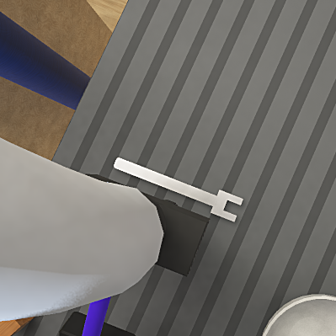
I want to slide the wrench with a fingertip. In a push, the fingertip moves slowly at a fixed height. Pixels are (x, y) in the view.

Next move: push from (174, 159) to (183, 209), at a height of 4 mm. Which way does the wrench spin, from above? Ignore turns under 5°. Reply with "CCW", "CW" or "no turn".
CCW
